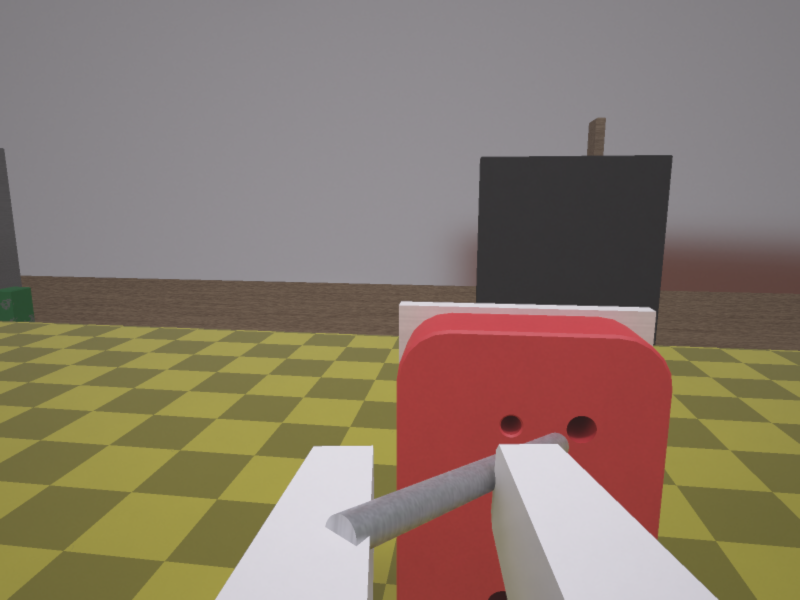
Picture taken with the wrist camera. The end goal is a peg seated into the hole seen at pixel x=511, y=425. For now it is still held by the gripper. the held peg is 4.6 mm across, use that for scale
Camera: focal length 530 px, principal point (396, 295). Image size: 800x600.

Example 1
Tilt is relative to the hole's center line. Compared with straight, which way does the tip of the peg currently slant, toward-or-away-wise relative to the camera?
Away from the camera

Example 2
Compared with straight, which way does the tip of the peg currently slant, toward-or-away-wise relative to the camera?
Away from the camera

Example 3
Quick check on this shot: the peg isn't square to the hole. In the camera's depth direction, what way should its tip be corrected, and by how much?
Toward the camera, 23°

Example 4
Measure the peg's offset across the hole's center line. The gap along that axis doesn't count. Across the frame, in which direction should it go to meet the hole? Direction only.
left

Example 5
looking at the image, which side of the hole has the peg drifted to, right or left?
right

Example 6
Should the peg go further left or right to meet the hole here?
left

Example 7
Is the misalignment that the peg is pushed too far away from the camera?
No

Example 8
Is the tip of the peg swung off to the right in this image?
Yes.

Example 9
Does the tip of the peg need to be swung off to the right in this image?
No.
